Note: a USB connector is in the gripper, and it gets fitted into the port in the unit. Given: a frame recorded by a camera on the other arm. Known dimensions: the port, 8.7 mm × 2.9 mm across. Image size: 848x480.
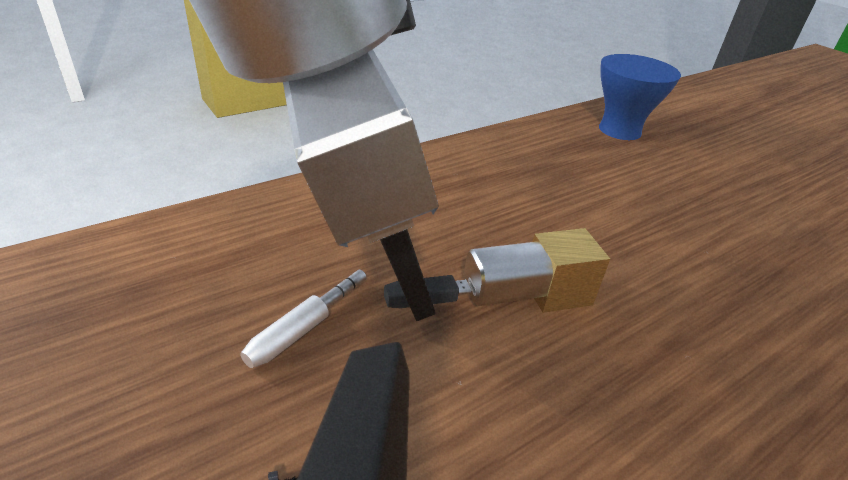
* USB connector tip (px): (468, 286)
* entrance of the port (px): (472, 286)
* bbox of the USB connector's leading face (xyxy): [465, 279, 471, 292]
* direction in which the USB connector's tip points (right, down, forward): [0.96, -0.09, 0.28]
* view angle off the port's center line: 71.0 degrees
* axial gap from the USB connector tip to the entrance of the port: 1.3 mm
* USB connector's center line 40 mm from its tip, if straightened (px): (386, 297)
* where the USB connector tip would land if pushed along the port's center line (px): (471, 285)
